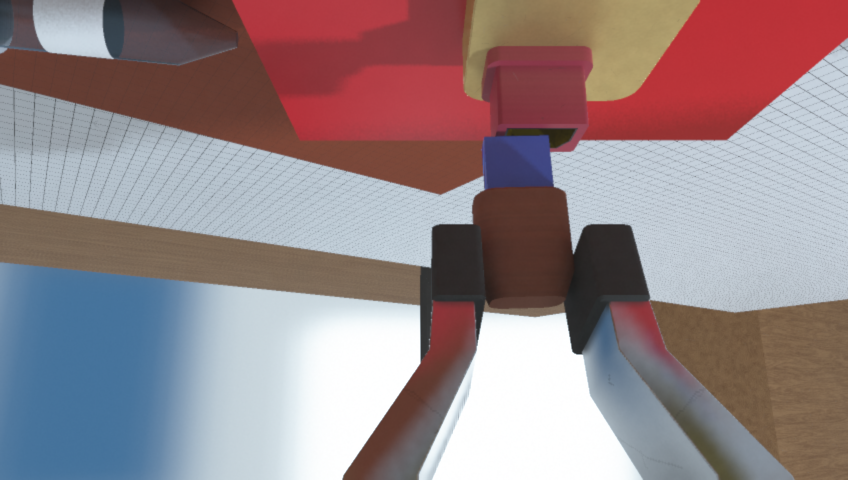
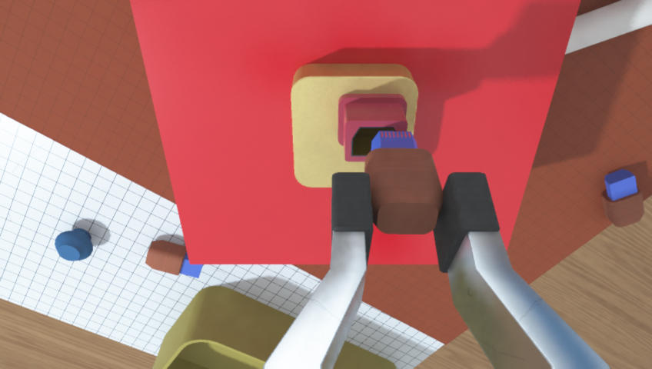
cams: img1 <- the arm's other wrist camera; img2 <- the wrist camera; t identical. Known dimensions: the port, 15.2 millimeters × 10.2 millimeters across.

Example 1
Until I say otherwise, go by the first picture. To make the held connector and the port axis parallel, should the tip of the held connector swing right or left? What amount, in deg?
Right, 2.2°
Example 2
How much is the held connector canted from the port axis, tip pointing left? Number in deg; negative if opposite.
2.2
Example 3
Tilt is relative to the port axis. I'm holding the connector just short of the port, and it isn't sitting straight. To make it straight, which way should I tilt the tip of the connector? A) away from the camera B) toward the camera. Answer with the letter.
B
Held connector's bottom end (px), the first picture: (513, 145)
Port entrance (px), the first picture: (537, 138)
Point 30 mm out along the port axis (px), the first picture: (544, 263)
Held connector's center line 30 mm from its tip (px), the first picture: (523, 268)
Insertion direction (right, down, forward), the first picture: [0.00, -0.96, 0.26]
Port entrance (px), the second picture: (375, 141)
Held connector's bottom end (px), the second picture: (393, 143)
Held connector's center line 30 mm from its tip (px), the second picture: (403, 201)
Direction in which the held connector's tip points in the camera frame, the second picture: [0.03, -0.60, 0.80]
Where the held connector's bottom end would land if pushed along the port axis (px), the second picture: (392, 141)
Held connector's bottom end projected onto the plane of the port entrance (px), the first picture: (512, 139)
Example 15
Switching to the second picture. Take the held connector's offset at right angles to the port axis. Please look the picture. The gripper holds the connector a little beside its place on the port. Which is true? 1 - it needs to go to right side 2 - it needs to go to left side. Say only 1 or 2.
2
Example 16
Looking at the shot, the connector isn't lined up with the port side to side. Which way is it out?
Right
